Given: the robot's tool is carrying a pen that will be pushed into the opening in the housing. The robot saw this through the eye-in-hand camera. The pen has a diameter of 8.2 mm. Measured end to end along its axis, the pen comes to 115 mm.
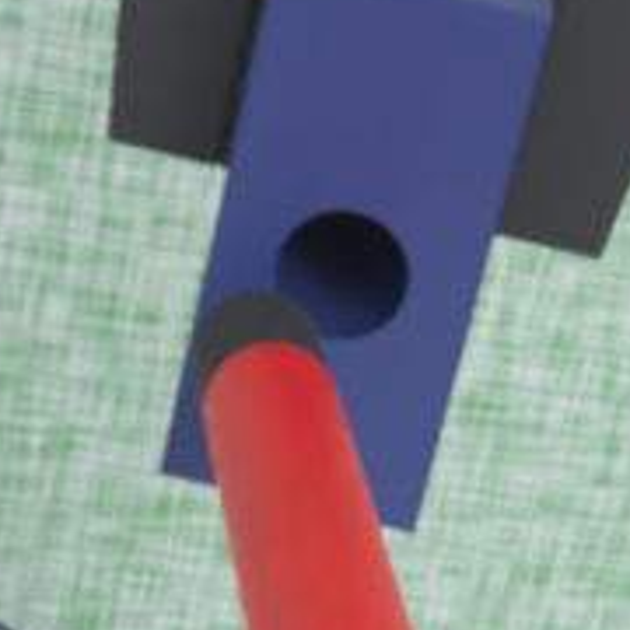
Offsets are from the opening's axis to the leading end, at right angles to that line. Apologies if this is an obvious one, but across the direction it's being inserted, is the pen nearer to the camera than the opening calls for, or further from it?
further

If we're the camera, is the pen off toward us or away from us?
away from us

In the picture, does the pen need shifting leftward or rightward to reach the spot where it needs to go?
It needs shifting rightward.

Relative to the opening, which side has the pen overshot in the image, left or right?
Left

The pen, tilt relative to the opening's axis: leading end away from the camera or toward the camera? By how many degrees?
Away, 1°

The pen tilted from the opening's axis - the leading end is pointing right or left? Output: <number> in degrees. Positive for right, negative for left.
-8

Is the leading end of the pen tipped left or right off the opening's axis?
Left
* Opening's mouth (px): (341, 275)
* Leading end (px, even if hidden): (255, 346)
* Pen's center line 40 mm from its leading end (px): (319, 597)
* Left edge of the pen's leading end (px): (207, 341)
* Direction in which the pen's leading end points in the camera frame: [-0.11, -0.44, 0.89]
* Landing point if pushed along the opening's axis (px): (259, 324)
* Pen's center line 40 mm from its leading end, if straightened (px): (207, 599)
